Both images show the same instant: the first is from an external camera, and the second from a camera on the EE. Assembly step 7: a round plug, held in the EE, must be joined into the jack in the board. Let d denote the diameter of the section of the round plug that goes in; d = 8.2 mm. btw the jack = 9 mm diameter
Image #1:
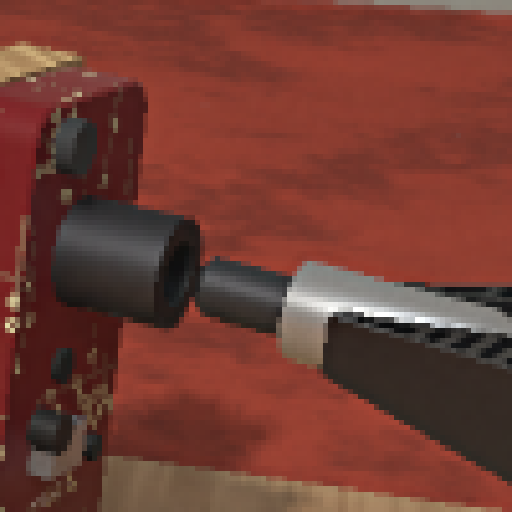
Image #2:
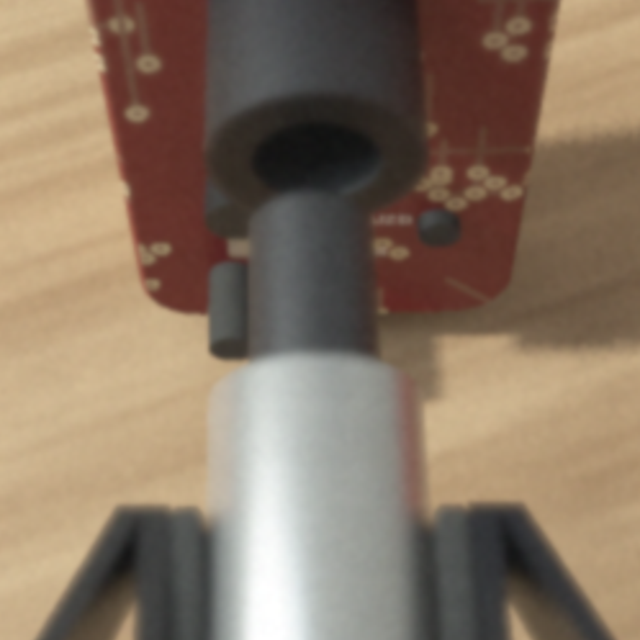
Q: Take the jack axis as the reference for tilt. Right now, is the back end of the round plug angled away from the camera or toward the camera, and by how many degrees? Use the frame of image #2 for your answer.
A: Away from the camera, 1.5 degrees
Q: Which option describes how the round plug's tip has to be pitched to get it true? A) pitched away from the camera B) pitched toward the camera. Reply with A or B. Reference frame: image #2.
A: A
